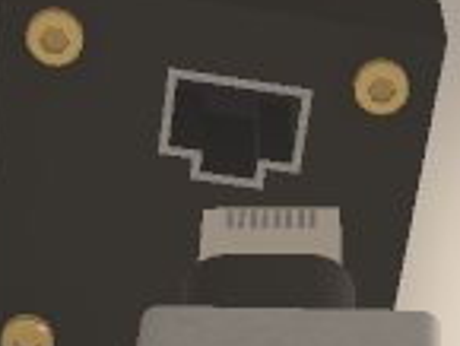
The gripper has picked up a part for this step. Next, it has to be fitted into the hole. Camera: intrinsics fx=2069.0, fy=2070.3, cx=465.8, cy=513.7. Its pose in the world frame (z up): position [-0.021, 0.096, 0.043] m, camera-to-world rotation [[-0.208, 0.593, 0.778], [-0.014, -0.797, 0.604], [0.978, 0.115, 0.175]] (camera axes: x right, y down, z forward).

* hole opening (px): x=235, y=121
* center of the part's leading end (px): x=272, y=241
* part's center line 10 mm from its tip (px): x=271, y=299
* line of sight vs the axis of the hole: 23°
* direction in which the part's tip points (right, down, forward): [-0.06, -0.58, 0.81]
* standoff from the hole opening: 25.0 mm
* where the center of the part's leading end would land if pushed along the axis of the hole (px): x=271, y=127
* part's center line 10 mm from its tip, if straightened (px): x=273, y=295

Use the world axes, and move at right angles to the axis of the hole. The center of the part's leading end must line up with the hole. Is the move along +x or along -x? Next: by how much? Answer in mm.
0.0 mm

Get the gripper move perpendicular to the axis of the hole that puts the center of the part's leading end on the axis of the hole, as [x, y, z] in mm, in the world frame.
[0.0, 0.0, -3.5]

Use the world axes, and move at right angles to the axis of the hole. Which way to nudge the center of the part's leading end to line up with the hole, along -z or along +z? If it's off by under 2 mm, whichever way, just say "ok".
-z

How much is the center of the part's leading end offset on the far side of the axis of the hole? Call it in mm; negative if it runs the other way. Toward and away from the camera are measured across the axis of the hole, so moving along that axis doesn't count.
0.5

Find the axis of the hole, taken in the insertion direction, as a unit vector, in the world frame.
[0.34, 0.94, 0.00]

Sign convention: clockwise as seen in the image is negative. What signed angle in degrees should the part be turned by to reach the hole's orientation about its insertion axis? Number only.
-10

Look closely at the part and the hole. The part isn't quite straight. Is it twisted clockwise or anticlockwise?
anticlockwise

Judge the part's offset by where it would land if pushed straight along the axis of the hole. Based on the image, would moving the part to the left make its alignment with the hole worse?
No

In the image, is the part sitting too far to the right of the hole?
Yes

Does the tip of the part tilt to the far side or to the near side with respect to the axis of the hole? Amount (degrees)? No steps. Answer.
near side, 2°

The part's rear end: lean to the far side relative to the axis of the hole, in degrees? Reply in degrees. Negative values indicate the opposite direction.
2
